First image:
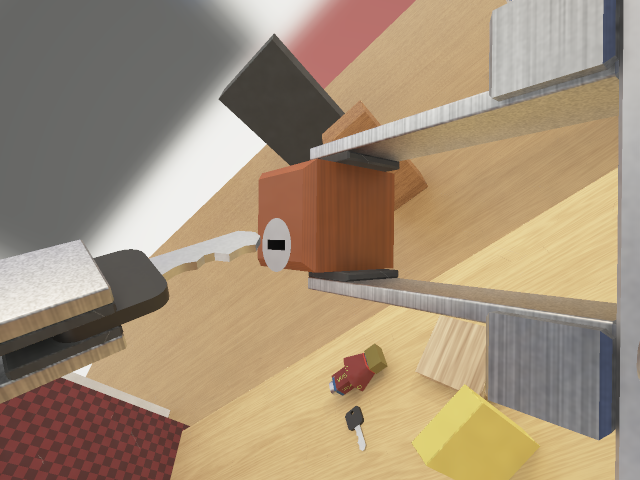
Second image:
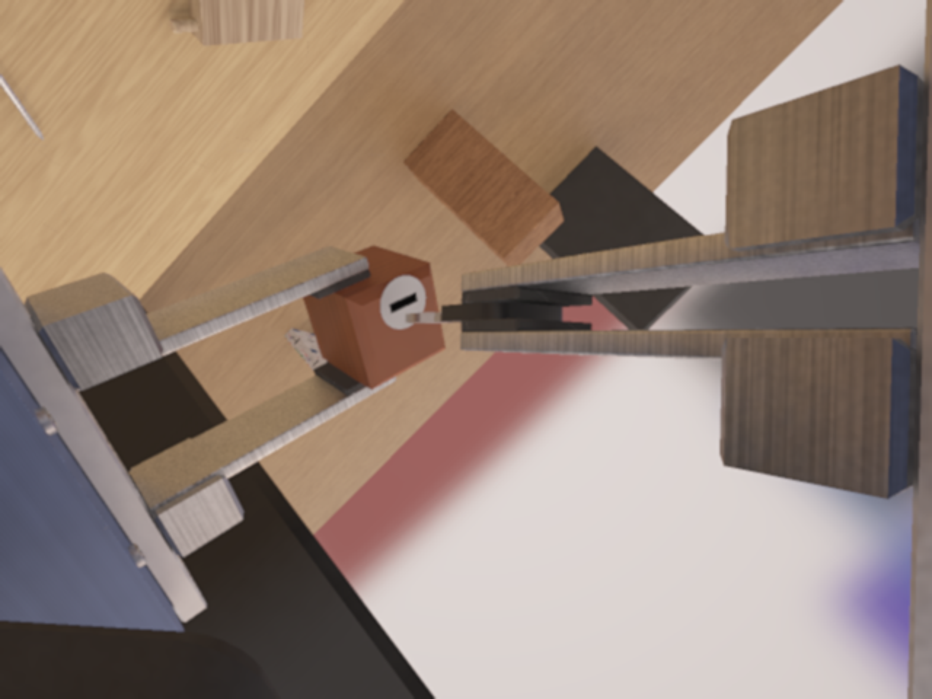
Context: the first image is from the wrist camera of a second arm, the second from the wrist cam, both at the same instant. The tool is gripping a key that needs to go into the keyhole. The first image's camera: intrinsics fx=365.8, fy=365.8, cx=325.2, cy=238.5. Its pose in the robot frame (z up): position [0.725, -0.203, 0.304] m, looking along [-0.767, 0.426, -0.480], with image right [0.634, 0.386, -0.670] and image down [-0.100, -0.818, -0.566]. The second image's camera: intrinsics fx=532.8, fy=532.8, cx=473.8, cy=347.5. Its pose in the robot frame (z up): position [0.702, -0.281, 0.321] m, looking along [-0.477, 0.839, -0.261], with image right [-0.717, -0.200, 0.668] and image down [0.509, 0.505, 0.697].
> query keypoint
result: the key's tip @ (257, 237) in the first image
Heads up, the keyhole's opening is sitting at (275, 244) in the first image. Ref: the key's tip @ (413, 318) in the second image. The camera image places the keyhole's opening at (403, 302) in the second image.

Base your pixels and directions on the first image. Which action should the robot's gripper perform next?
Swing the key's rear end 18° up in the image, pivoting on its tip. Turn it 26° counterclockwise, as seen from its rear end. Move the key 2 mm down in the image and 2 mm away from the camera. Then push it straight in.
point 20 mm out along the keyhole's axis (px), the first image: (199, 244)
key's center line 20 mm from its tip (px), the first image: (176, 265)
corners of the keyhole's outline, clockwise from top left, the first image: (267, 239), (285, 239), (284, 250), (267, 249)
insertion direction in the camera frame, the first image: [0.77, 0.01, 0.64]
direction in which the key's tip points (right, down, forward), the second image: [-0.60, -0.02, 0.80]
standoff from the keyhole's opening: 7 mm
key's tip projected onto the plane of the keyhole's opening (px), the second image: (398, 312)
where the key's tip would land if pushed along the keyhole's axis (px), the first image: (280, 238)

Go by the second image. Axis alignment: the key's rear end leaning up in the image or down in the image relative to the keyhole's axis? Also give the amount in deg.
up, 13°

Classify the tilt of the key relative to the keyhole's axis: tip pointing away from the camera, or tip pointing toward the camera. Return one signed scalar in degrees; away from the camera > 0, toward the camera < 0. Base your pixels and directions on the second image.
12
